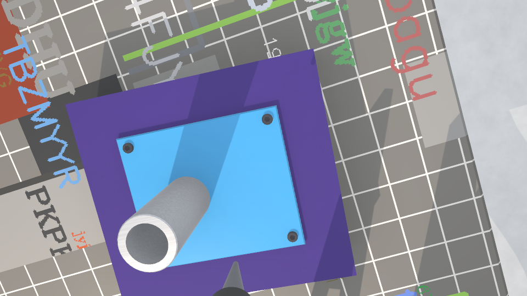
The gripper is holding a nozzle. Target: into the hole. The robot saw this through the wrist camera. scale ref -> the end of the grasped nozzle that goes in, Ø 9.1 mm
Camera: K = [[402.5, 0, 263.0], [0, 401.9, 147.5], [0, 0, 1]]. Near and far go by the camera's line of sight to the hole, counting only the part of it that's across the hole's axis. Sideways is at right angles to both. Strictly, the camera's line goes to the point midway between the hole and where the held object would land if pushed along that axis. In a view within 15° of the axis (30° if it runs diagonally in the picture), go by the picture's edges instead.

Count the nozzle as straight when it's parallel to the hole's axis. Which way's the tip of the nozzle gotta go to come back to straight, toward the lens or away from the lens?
Toward
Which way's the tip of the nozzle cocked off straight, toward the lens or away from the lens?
Away
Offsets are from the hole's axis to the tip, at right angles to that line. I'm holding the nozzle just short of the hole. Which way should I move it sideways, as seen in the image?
Left.
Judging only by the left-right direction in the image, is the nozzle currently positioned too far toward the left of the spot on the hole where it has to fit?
No
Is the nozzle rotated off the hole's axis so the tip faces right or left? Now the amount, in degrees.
Left, 3°
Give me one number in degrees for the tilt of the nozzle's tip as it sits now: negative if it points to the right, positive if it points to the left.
+3°
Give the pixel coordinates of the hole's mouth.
(146, 244)
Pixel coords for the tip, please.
(235, 263)
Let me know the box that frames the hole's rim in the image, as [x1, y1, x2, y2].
[125, 223, 168, 264]
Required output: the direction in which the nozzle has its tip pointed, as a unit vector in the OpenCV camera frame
[-0.04, -0.07, 1.00]
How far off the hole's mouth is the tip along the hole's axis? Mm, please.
1 mm
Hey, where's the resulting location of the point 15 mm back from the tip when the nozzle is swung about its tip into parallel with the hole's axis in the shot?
(228, 284)
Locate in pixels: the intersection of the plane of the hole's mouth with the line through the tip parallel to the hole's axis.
(236, 261)
